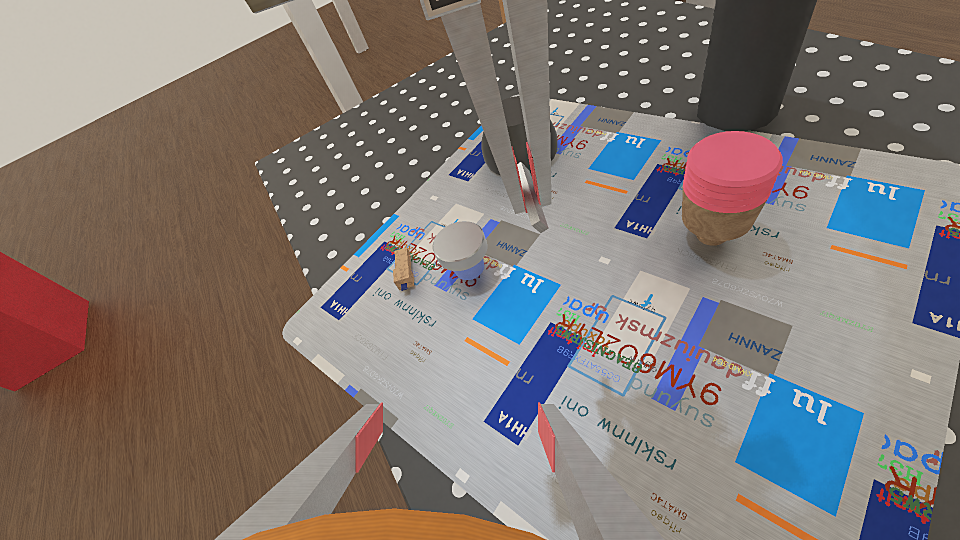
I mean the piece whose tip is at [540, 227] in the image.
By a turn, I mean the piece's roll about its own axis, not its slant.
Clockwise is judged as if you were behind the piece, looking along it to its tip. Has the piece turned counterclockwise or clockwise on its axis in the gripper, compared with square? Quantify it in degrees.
25 deg clockwise
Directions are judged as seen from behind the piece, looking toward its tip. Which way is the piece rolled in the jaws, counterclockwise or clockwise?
clockwise
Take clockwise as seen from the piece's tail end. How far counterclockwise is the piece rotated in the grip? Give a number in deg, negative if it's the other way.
-25
